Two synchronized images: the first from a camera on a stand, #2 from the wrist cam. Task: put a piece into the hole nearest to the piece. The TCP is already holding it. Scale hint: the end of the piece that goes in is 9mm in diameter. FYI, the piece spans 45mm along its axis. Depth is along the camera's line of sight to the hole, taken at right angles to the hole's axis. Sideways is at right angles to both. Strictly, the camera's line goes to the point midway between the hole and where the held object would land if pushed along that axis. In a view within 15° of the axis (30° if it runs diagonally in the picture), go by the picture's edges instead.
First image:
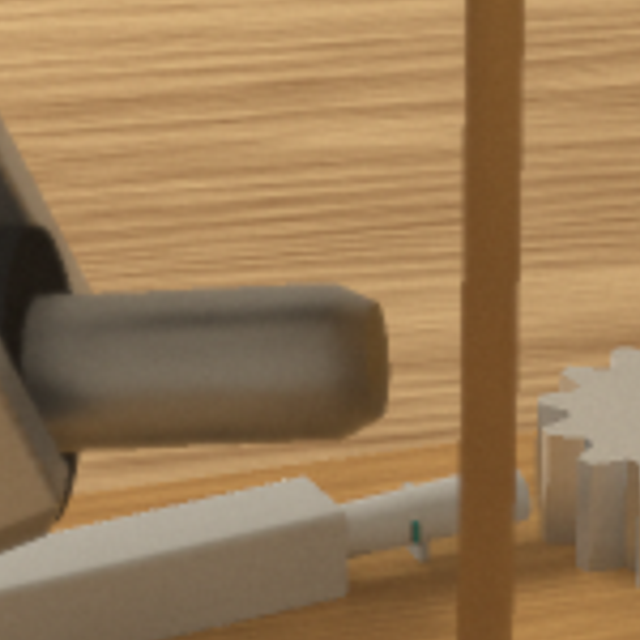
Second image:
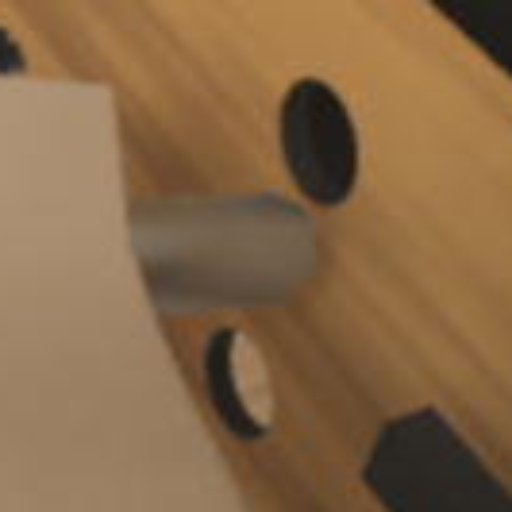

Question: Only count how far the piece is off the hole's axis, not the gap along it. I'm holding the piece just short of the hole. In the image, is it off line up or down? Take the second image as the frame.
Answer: down
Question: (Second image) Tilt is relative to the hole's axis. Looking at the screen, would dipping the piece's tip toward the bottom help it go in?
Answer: No
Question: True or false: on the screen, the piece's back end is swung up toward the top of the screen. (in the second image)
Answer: True
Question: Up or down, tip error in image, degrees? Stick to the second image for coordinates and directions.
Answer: Down 10.4°
